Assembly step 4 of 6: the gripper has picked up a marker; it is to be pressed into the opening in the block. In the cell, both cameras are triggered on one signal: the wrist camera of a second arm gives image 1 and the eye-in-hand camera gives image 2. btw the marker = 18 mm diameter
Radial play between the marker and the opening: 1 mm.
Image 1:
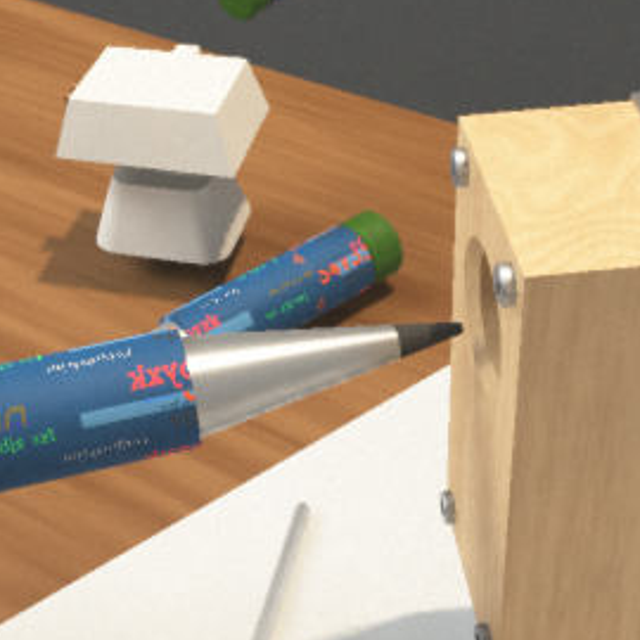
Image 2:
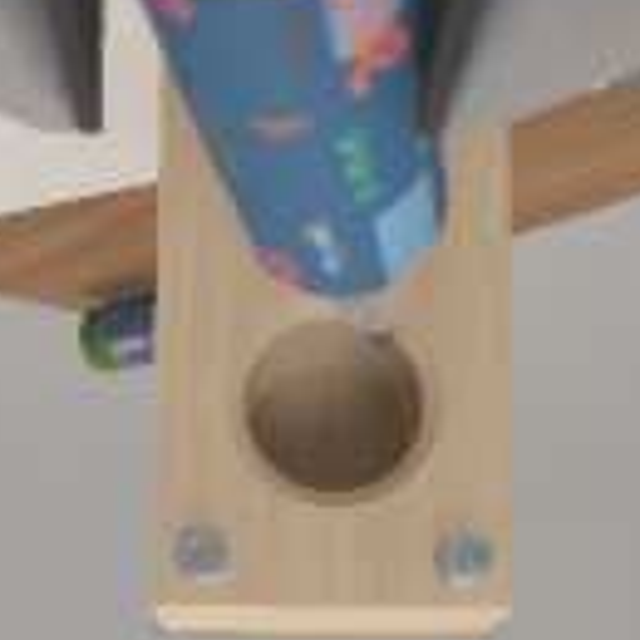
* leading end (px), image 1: (461, 327)
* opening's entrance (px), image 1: (482, 315)
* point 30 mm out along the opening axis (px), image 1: (281, 335)
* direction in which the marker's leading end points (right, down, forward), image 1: [0.97, -0.18, 0.16]
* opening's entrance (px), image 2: (334, 400)
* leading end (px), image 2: (382, 339)
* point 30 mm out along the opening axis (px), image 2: (349, 325)
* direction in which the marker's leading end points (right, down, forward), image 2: [0.14, 0.16, 0.98]
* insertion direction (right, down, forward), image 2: [-0.01, 0.14, 0.99]
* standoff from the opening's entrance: 1.8 mm
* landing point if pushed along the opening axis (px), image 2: (380, 344)
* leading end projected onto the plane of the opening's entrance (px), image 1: (473, 326)
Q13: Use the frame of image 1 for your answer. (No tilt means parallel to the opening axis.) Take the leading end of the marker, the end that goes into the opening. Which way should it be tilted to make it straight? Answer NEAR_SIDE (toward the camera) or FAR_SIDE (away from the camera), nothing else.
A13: NEAR_SIDE
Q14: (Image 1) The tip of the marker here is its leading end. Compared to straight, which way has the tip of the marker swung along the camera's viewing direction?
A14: Away from the camera
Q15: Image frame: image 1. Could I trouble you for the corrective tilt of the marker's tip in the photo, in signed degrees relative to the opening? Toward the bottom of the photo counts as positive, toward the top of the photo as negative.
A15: +6°
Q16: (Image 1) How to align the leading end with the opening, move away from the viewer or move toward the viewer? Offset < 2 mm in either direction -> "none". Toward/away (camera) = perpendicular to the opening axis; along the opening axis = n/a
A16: toward
